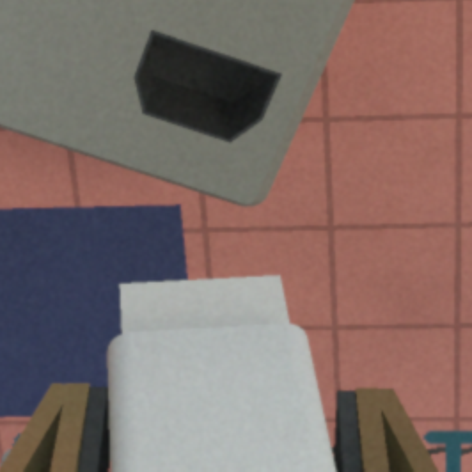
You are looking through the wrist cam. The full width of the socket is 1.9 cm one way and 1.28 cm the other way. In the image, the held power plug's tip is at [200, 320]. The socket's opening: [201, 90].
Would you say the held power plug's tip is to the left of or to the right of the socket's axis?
right
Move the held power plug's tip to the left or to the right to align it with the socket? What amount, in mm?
3.8 mm left
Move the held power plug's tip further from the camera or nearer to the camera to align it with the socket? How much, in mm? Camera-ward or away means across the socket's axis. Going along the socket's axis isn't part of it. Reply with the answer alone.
0.0 mm
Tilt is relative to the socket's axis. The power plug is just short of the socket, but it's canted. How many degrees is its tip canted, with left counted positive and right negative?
+8°
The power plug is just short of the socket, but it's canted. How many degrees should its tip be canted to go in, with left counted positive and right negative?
-8°
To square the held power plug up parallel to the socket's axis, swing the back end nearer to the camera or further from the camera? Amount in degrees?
1° further
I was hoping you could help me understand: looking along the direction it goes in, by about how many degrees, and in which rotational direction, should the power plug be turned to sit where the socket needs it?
19° clockwise
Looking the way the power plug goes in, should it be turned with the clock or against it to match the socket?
With it
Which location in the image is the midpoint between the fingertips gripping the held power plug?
[222, 420]
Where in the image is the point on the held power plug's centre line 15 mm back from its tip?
[210, 408]
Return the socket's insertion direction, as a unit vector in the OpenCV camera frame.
[0.06, -0.47, 0.88]
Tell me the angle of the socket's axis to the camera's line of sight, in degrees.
30
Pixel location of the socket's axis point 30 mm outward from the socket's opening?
[184, 206]
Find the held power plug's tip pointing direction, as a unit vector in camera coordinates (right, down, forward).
[-0.09, -0.47, 0.88]
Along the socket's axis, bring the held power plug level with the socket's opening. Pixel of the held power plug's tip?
[227, 94]
